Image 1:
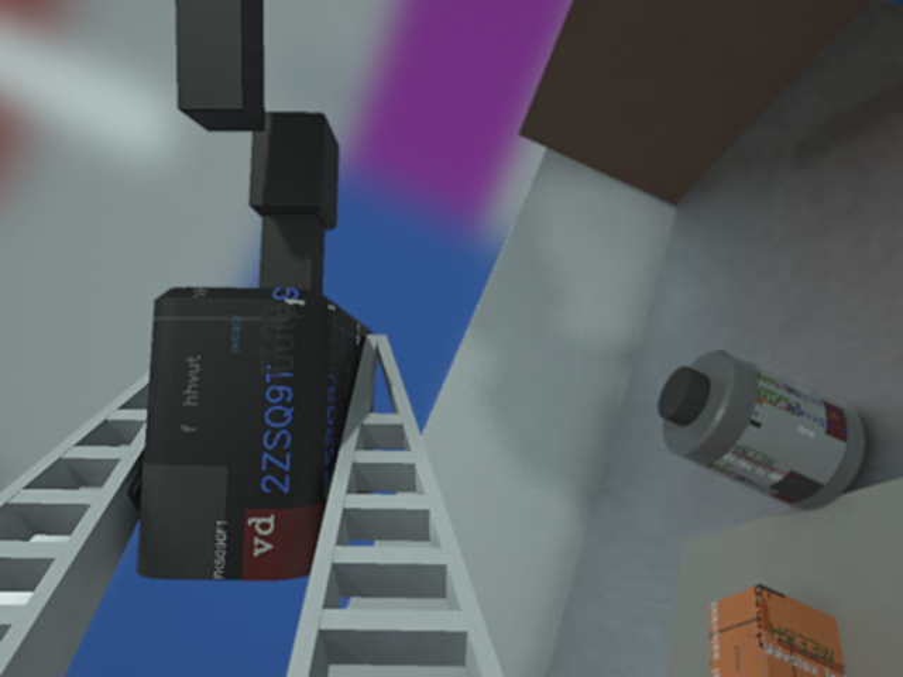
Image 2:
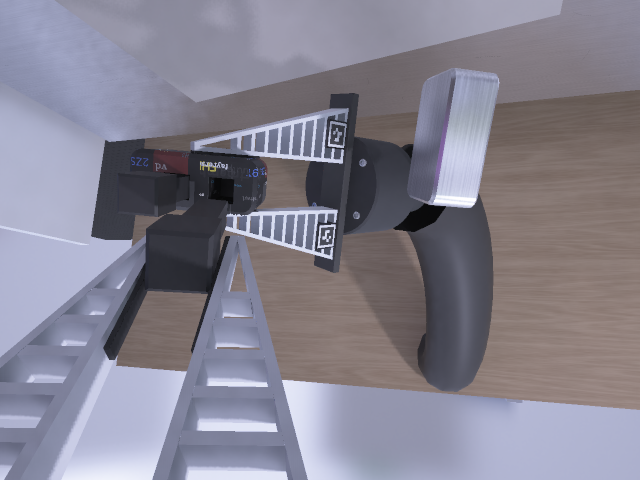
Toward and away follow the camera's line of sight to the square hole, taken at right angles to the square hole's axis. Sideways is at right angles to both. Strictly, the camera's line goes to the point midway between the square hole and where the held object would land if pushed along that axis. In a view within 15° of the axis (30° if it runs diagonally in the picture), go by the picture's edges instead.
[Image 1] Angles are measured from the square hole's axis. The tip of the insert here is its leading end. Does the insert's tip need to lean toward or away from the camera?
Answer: It needs to lean toward the camera.
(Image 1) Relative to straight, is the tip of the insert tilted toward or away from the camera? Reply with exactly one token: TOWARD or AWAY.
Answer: AWAY
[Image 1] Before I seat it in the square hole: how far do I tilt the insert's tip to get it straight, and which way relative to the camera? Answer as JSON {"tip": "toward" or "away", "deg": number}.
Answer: {"tip": "toward", "deg": 7}
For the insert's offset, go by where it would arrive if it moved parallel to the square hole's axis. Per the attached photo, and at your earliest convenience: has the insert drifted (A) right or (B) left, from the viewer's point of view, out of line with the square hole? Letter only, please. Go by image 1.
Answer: B
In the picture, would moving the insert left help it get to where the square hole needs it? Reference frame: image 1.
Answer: No
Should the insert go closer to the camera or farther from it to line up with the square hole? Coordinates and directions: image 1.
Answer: Farther
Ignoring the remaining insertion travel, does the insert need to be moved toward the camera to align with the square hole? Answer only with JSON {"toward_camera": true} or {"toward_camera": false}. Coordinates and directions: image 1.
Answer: {"toward_camera": false}
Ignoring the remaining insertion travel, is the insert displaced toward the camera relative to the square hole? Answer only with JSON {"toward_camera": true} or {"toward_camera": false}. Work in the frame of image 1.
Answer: {"toward_camera": true}
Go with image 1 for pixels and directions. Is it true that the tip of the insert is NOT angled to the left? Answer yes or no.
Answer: yes
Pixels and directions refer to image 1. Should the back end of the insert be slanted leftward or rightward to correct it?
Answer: It should be slanted rightward.
